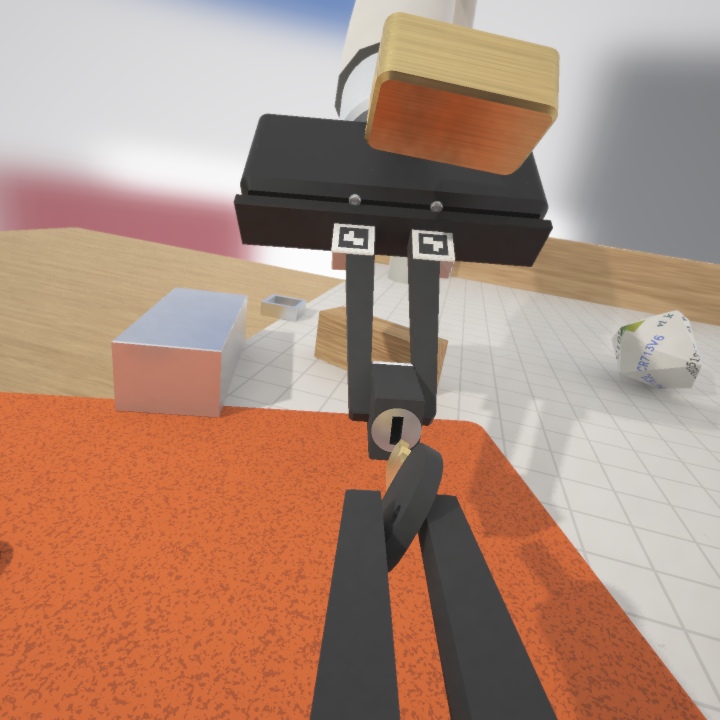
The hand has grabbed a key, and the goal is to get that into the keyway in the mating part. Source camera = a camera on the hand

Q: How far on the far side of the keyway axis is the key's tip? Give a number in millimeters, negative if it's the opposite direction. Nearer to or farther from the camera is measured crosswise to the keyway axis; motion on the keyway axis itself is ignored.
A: 2

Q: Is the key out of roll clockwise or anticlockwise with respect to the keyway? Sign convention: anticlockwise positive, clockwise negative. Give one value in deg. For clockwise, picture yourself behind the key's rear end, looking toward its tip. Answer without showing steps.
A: -24

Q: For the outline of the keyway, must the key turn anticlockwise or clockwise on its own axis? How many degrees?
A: anticlockwise, 24°

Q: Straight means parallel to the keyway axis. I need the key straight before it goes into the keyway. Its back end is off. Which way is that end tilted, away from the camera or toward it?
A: Toward the camera.

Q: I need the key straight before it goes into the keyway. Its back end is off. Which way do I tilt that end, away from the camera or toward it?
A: Away from the camera.

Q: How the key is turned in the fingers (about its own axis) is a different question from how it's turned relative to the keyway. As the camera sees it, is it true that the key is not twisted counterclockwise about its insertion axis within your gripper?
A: Yes

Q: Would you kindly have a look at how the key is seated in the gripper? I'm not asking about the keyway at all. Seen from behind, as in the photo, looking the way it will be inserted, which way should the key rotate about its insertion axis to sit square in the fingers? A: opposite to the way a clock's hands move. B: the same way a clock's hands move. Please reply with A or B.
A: A

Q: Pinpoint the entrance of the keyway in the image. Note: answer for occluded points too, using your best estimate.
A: [396, 430]

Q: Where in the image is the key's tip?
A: [397, 451]

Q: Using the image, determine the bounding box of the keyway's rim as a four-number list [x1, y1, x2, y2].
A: [389, 416, 403, 445]

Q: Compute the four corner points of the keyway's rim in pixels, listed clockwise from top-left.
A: [392, 416], [403, 416], [400, 445], [389, 444]

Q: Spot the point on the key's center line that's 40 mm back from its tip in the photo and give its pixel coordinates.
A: [402, 508]

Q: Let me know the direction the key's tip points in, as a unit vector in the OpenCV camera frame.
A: [0.06, -0.07, 1.00]

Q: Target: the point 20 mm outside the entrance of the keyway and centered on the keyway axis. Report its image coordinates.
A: [403, 470]

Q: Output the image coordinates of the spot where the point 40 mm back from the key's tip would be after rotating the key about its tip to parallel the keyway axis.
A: [415, 562]

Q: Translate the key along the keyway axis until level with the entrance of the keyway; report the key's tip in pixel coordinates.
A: [395, 437]
